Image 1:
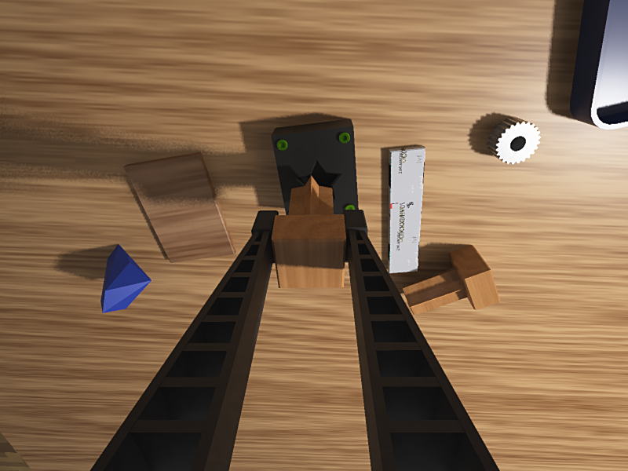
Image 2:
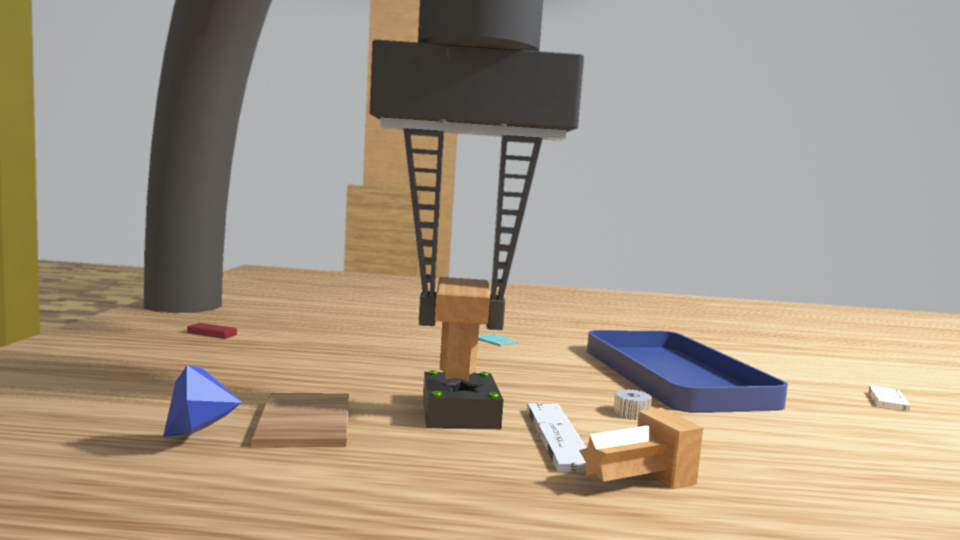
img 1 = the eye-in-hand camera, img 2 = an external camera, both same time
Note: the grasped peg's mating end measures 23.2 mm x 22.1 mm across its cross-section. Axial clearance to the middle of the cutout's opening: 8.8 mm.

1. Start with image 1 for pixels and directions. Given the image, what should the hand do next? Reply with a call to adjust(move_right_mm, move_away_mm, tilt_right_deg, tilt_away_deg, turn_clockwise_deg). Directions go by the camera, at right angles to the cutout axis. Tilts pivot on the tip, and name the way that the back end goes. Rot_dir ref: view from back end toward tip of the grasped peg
adjust(3.9, -2.8, -1, -10, -6)
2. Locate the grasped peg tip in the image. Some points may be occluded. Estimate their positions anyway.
(312, 193)
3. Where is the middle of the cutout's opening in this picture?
(319, 183)
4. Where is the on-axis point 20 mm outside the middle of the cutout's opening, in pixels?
(318, 197)
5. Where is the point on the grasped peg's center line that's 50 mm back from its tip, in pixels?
(310, 252)
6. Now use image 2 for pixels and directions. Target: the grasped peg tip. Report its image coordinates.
(457, 373)
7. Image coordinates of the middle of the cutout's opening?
(462, 386)
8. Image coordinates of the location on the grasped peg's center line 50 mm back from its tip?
(462, 299)
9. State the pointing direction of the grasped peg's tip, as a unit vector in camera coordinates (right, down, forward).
[-0.07, 0.95, 0.30]
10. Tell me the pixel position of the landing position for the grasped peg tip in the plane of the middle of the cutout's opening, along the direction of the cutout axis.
(456, 387)
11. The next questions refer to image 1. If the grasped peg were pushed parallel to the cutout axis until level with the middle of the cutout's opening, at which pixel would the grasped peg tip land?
(312, 187)
